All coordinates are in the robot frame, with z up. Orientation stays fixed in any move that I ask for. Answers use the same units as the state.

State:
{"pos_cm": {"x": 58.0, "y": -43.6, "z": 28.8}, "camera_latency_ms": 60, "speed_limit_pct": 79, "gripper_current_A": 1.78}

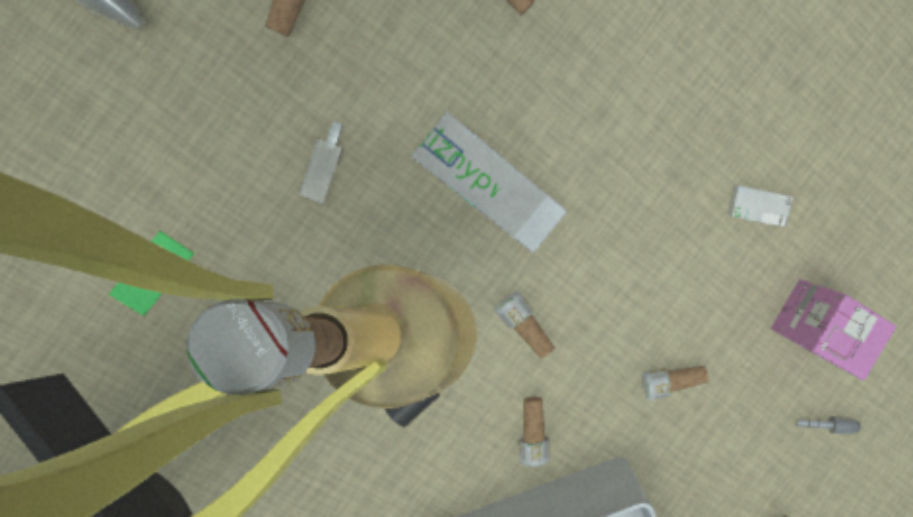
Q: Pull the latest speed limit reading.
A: 79%
